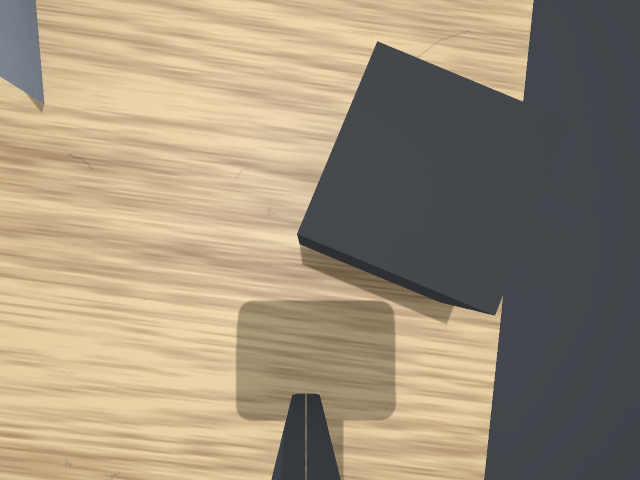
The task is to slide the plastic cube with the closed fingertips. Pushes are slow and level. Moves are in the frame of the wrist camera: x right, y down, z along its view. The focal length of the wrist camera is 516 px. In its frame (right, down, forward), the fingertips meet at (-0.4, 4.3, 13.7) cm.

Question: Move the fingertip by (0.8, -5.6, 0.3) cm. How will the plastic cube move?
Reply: It slides, and turns clockwise by about 30° (seen from above).

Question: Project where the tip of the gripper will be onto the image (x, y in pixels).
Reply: (337, 193)

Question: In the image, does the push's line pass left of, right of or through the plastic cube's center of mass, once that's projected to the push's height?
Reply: Left of it

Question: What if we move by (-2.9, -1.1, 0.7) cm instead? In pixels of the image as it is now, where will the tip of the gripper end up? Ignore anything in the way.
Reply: (203, 355)
